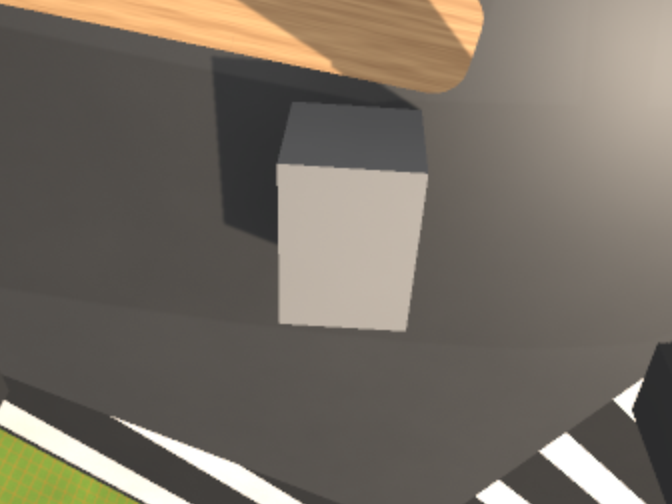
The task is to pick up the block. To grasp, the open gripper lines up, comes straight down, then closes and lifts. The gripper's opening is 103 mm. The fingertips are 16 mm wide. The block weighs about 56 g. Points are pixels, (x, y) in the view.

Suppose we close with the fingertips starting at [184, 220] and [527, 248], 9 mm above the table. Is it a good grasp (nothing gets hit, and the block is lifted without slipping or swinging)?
Yes
